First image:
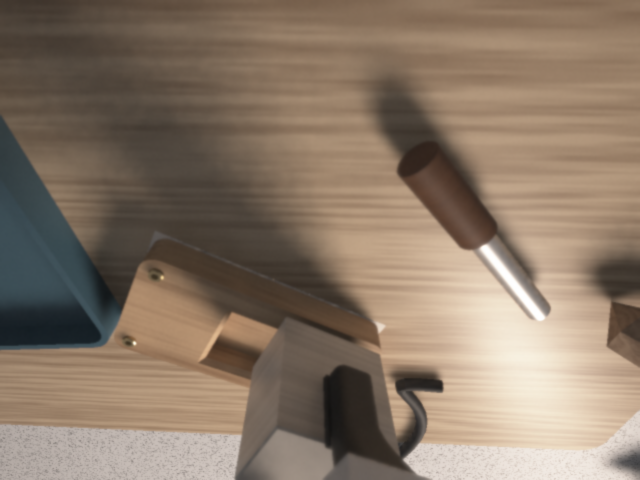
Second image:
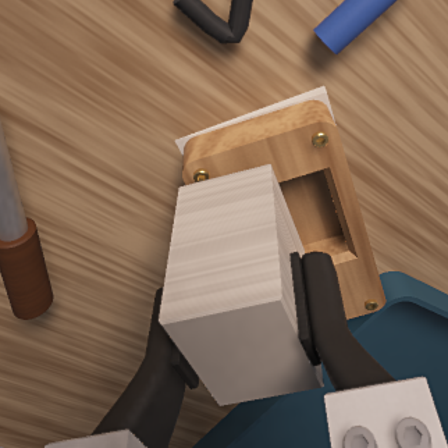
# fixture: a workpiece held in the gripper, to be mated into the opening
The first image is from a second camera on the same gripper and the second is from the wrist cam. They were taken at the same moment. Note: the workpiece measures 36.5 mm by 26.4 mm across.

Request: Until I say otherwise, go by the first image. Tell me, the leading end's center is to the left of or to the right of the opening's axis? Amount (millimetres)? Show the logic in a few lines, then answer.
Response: Leading end at [316, 359], opening at [264, 356]
Gap along the axis ≈ 4.0 mm
Pushed straight in, it lands at [316, 350]
Its miss has a component of 50.7 px to the right
Scale that way ≈ 2.74 px/mm
Offset = 50.7 / 2.74 = 18.5 mm
Final answer: right, 18.5 mm
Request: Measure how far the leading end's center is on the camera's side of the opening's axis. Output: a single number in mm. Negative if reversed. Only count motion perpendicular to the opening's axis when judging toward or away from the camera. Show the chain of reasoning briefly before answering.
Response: The first image: leading end at [316, 359], opening at [264, 356]
The second image: leading end at [245, 218], opening at [296, 229]
Let g be the gap along the axis, d the offset away from the first image's camera, and s the offset to the right in the first image
s ≈ 18.5 mm
In the first image it looks -1.3 mm out along the axis: 0.79 g + 0.61 d - 0.05 s = -1.3
In the second image it looks -6.0 mm out along the axis: 0.74 g - 0.33 d - 0.58 s = -6.0
Solving: g = 3.9 mm, d = -5.6 mm
Final answer: 5.6
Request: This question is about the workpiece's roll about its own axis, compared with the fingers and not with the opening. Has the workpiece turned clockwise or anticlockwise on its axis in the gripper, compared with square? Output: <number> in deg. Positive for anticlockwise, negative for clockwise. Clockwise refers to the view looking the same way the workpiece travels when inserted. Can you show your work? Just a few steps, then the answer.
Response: Across its leading end, its midline runs from [270, 342] to [358, 375]
Square in the fingers, that would run from [270, 342] to [358, 375]
So it's rolled about 0°
Final answer: 0
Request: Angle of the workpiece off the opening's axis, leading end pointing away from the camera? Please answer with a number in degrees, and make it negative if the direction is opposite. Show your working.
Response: If it were straight, the workpiece would be seen about 52° from end-on
It's seen about 48° from end-on
Its rear end leans 52 - 48 = 4° nearer to the camera, so its leading end points further from the camera
Final answer: 4
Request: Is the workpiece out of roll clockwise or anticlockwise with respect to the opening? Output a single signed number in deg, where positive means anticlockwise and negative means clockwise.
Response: 0
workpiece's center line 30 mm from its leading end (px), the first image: [316, 440]
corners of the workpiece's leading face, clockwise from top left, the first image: [287, 317], [377, 353], [341, 395], [255, 364]
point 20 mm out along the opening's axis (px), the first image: [257, 407]
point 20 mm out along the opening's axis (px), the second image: [309, 285]
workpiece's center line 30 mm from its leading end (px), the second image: [246, 317]
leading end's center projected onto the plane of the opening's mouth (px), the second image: [244, 208]
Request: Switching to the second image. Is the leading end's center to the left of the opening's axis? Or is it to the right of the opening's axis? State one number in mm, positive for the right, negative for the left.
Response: -14.9
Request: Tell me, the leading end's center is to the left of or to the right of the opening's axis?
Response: left
